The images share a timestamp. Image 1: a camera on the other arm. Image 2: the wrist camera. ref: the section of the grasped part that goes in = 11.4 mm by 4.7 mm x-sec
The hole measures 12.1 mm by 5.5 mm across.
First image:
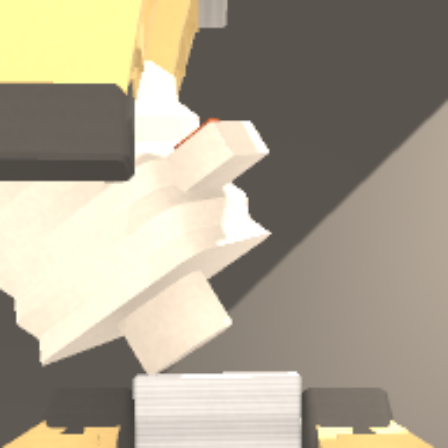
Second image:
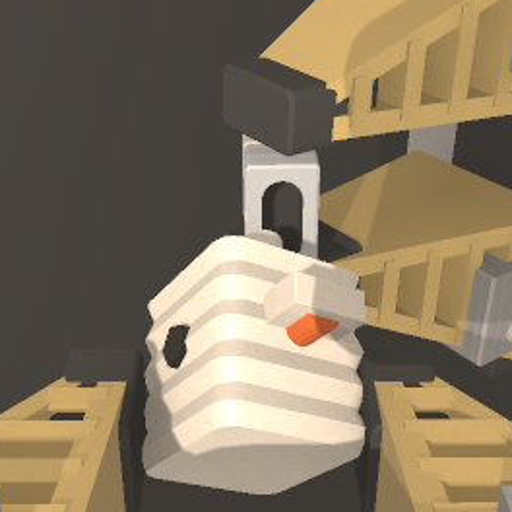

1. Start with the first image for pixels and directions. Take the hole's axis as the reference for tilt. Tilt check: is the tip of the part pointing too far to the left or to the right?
right

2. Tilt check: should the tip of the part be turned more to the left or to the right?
left

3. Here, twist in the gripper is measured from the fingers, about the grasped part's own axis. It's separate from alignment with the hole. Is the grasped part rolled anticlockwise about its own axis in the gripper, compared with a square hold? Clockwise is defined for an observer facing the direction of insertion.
No

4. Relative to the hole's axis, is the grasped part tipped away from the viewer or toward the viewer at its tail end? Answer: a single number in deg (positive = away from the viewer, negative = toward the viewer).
1

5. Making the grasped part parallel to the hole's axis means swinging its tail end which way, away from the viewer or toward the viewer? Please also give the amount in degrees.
1 degree toward

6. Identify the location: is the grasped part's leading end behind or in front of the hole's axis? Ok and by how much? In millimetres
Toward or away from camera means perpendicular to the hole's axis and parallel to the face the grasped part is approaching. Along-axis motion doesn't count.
4.3 mm behind

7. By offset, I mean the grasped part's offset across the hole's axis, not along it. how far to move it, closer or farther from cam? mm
closer, 4.3 mm

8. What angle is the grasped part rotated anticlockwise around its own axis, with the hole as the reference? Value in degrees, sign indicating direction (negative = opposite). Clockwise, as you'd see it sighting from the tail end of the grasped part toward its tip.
-31

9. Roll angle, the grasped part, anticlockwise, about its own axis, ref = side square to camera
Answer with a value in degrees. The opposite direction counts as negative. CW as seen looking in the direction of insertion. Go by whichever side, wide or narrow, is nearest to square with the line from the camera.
-29
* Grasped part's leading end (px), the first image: [190, 350]
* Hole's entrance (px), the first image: [216, 374]
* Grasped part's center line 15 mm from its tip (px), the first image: [117, 230]
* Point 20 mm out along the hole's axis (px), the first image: [212, 179]
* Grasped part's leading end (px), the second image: [250, 249]
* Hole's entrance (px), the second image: [282, 222]
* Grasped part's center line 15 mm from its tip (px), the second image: [250, 353]
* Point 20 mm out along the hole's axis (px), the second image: [292, 303]
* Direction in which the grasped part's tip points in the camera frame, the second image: [-0.01, -0.88, 0.47]
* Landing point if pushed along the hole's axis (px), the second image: [250, 240]
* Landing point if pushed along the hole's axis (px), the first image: [191, 376]
